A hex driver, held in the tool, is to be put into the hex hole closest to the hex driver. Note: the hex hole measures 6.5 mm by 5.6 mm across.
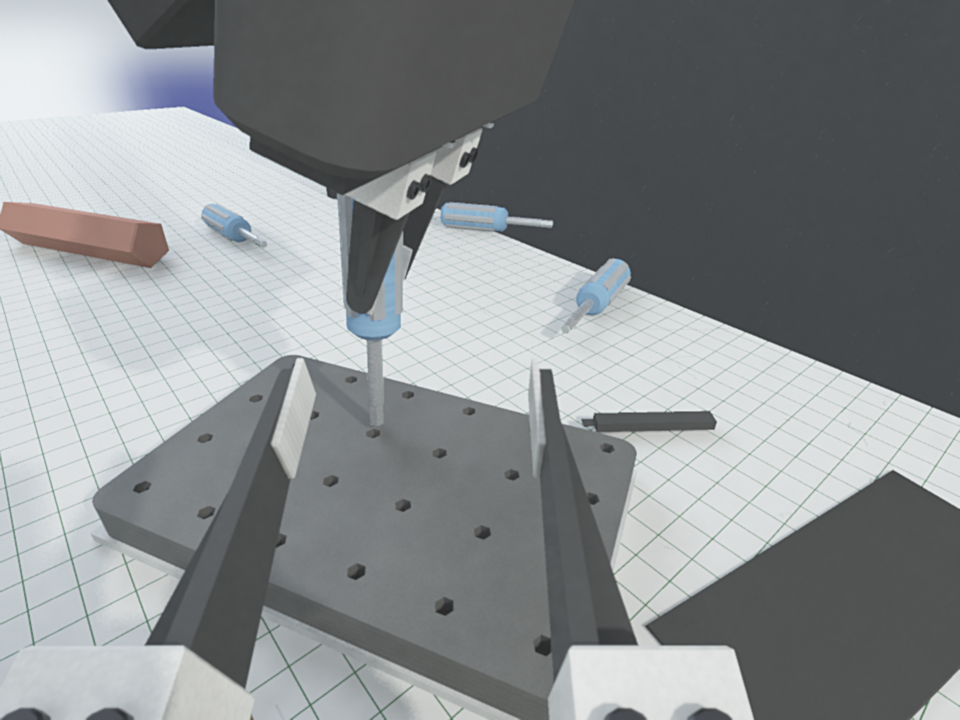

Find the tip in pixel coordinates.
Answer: (376, 422)
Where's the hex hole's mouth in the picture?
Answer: (373, 433)
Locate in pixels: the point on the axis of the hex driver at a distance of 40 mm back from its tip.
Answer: (374, 336)
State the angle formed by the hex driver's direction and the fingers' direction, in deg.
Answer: 19°
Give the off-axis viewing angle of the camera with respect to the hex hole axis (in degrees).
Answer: 51°
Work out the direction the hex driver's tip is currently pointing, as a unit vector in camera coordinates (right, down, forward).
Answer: [-0.06, 0.89, 0.45]
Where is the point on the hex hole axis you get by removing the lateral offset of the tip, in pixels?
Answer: (372, 427)
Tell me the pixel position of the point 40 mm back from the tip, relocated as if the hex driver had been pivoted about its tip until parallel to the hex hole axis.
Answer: (368, 341)
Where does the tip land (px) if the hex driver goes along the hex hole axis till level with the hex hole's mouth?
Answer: (377, 428)
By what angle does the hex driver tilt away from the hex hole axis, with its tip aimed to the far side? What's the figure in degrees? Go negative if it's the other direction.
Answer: -5
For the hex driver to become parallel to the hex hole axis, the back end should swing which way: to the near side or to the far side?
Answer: Near side
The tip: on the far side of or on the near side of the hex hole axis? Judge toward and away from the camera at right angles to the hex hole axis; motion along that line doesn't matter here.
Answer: Far side
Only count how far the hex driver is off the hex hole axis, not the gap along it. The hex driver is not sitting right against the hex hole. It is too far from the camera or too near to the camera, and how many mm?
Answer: Too far from the camera, by 3.0 mm.
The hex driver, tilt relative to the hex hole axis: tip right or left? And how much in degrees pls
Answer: Left, 4°
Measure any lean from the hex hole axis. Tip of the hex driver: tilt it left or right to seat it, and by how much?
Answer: Right by 4°
